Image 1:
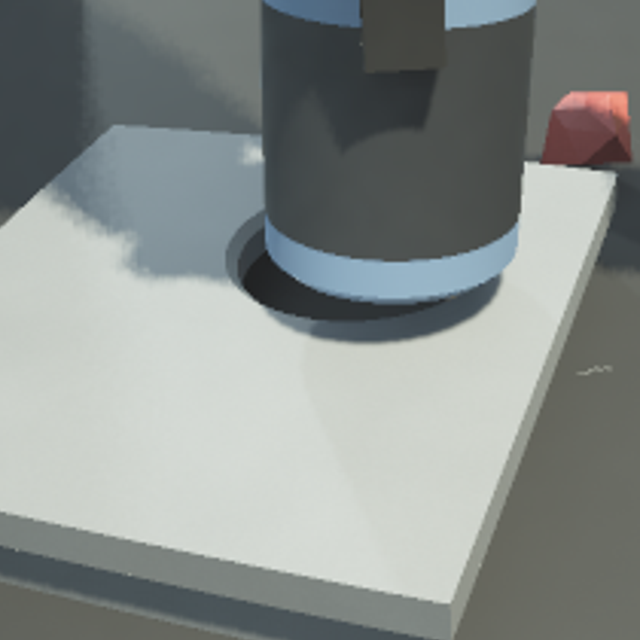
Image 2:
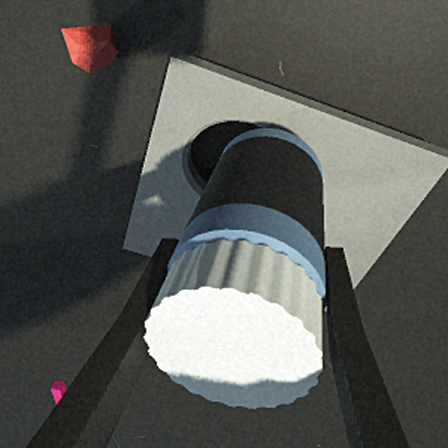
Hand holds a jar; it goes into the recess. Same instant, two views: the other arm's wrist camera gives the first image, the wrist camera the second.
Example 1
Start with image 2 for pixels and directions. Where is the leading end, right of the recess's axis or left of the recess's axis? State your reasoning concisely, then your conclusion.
Leading end at x=270, y=171, recess at x=237, y=168
Gap along the axis ≈ 7.7 mm
Pushed straight in, it lands at x=271, y=160
Its miss has a component of 32.4 px right
Scale that way ≈ 2.34 px/mm
Offset = 32.4 / 2.34 = 13.8 mm
Final answer: right

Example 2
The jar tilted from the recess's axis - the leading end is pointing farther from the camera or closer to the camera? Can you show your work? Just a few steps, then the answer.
If it were straight, the jar would be seen about 39° from end-on
It's seen about 36° from end-on
Its tail end leans 39 - 36 = 3° closer to the camera, so its leading end points farther from the camera
Final answer: farther

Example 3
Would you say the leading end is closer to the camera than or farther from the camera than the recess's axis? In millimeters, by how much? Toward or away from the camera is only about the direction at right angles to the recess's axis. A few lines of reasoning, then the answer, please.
Image 2: leading end at x=270, y=171, recess at x=237, y=168
Image 1: leading end at x=391, y=248, recess at x=361, y=245
Let g be the gap along the axis, d the offset away from image 2's camera, and s the offset to the right in image 2
s ≈ 13.9 mm
In image 2 it looks -1.7 mm out along the axis: 0.64 g + 0.77 d - 0.06 s = -1.7
In image 1 it looks 4.9 mm across the axis (right is positive): -0.98 d - 0.18 s = 4.9
Solving: g = 7.7 mm, d = -7.6 mm
Final answer: closer, 7.6 mm

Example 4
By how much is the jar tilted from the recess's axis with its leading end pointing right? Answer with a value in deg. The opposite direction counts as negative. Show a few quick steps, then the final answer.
Leading end at x=270, y=171
50 mm back along its center line: x=246, y=283
If it were straight, that would be at x=257, y=293
The difference has a component of 13.2 px left
At about 3.78 px/mm, that's 13.2 / 3.78 = 3.5 mm
Its tail end leans asin(3.5 / 50) = 4° that way, so its leading end points right
Final answer: 4
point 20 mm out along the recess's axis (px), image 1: x=354, y=144
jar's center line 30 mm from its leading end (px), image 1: x=395, y=76
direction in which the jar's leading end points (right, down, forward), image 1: [-0.06, 0.81, 0.59]
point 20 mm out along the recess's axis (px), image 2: x=229, y=202
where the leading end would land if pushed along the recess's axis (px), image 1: x=393, y=287
